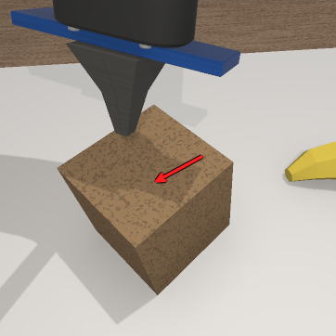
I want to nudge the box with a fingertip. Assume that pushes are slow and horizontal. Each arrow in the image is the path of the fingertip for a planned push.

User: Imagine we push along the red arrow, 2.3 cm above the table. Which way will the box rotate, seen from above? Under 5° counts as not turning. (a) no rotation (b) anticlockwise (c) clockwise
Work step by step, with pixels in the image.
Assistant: The push goes from (201, 156) to (157, 180).
In the image, it goes mostly left.
The center of mass is at (155, 200). Projected to the push's height, it's at (159, 212).
The push's line passes above the center of mass.
Pushing left, above the center of mass, turns it counterclockwise.
Answer: b
